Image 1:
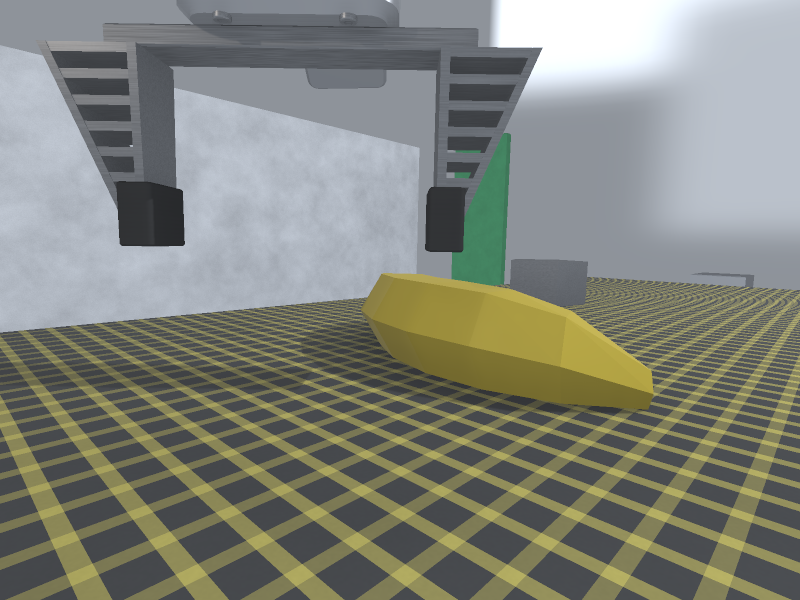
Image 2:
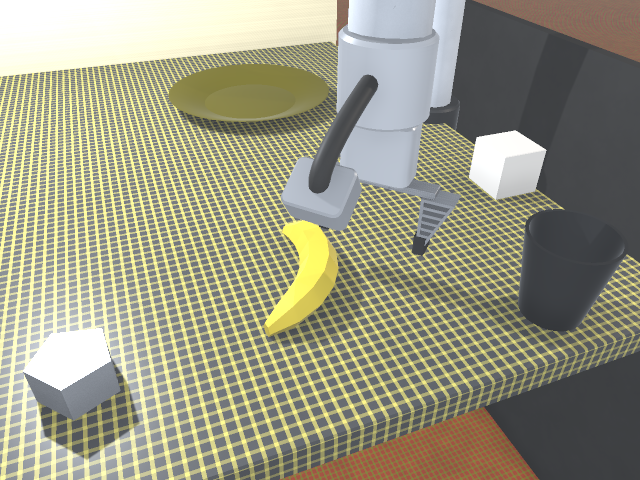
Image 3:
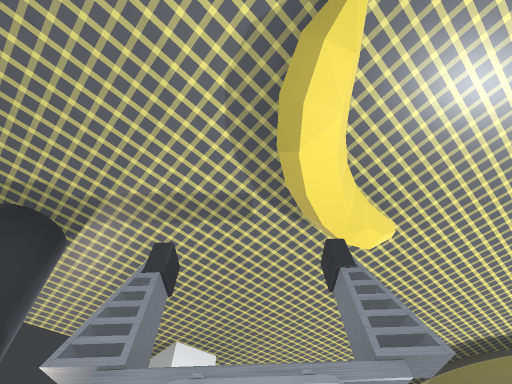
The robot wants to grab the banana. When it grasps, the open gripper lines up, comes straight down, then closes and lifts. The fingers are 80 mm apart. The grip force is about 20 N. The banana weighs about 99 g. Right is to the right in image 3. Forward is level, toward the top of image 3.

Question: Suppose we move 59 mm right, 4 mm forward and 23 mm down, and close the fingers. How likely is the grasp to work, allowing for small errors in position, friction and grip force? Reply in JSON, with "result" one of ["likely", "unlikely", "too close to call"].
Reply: {"result": "unlikely"}

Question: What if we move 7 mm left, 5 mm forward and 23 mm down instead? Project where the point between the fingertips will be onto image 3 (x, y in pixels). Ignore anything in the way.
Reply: (238, 219)

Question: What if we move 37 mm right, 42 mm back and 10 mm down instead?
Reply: (305, 283)
